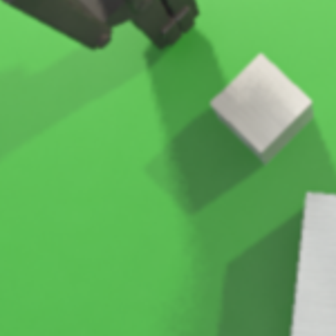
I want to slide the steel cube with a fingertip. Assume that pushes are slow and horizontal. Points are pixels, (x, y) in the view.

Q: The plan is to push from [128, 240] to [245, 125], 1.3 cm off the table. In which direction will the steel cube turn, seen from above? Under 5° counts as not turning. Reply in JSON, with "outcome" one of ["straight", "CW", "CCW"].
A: {"outcome": "straight"}
